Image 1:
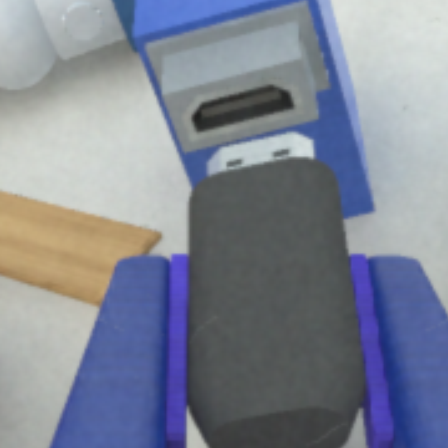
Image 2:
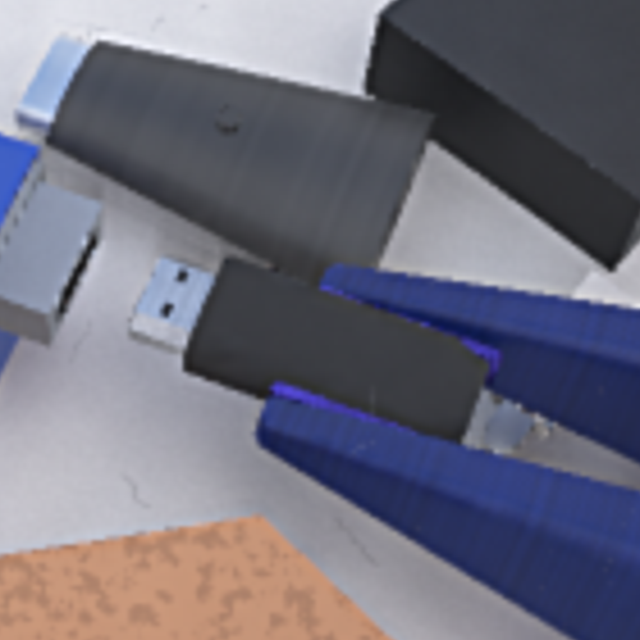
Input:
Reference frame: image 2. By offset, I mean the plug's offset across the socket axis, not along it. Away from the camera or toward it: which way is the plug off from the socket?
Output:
away
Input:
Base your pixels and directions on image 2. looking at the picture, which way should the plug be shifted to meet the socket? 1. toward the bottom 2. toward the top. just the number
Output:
1
